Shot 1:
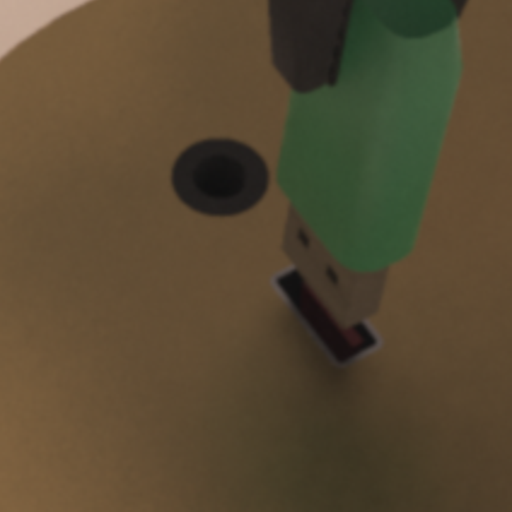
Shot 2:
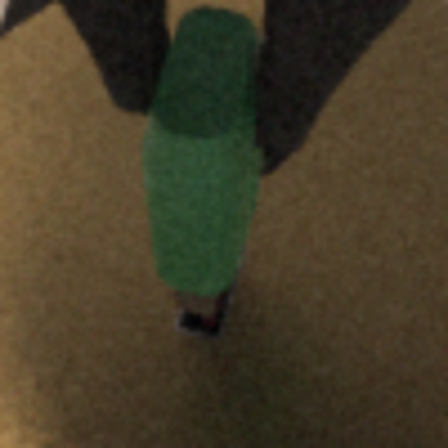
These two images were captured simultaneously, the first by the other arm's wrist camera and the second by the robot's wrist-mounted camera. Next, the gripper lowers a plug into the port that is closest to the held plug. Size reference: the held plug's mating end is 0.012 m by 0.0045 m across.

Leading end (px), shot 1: (328, 280)
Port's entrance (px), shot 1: (326, 311)
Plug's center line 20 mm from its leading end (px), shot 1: (355, 159)
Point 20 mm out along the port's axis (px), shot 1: (339, 200)
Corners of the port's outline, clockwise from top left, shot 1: (273, 279), (312, 259), (379, 343), (339, 364)
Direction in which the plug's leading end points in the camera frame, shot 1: [-0.11, 0.58, 0.81]
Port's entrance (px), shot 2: (211, 286)
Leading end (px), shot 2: (207, 267)
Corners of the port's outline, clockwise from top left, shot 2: (204, 236), (243, 245), (218, 337), (178, 328)
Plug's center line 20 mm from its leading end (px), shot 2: (207, 195)
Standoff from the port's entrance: 5.6 mm
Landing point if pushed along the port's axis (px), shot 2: (211, 285)
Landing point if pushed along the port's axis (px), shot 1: (325, 310)

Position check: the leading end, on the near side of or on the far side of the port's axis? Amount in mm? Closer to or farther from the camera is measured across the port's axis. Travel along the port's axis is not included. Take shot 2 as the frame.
0.1 mm to the far side

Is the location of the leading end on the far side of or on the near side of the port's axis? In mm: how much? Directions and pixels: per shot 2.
0.1 mm to the far side

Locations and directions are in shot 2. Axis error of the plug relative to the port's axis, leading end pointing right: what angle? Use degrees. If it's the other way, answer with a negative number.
-4

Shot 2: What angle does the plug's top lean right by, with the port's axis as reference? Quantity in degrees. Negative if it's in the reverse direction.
4

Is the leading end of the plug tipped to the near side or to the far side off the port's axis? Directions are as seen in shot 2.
Far side

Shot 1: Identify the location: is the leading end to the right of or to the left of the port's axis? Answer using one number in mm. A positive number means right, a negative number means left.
-0.1

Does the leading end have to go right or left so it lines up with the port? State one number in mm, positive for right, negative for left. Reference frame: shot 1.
0.1
